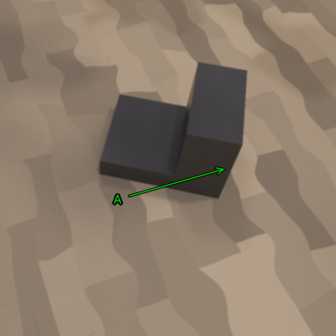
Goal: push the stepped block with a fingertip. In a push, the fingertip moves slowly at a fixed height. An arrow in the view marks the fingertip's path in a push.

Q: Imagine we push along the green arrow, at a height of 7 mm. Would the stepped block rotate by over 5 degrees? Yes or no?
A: Yes
